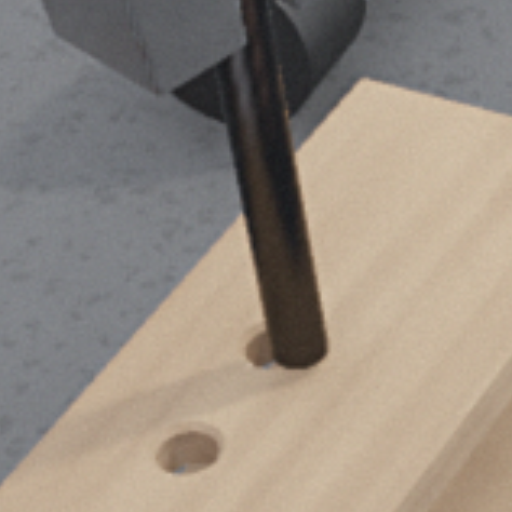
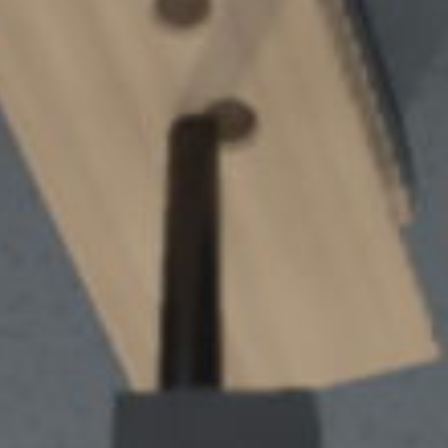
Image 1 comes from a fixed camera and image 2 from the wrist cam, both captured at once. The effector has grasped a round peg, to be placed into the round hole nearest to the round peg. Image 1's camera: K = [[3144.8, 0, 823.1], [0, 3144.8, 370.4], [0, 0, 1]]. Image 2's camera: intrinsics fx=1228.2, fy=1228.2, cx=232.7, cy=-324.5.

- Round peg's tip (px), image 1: (300, 353)
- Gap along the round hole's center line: 0.6 mm
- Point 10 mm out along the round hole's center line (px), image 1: (255, 249)
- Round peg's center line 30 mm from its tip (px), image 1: (244, 53)
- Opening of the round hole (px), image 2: (229, 125)
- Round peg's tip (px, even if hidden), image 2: (193, 131)
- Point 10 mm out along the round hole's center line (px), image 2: (231, 209)
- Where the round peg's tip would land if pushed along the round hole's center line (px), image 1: (301, 359)
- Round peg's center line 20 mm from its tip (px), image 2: (191, 320)
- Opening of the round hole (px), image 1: (274, 343)
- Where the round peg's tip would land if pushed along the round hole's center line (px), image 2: (193, 127)
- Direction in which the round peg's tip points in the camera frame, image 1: [0.03, 0.74, 0.68]
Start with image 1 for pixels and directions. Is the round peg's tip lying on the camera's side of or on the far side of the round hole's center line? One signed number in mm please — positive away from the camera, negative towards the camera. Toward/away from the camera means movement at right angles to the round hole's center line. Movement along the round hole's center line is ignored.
-2.5
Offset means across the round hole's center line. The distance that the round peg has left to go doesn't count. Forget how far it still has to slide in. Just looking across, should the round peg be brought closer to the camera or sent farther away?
farther away
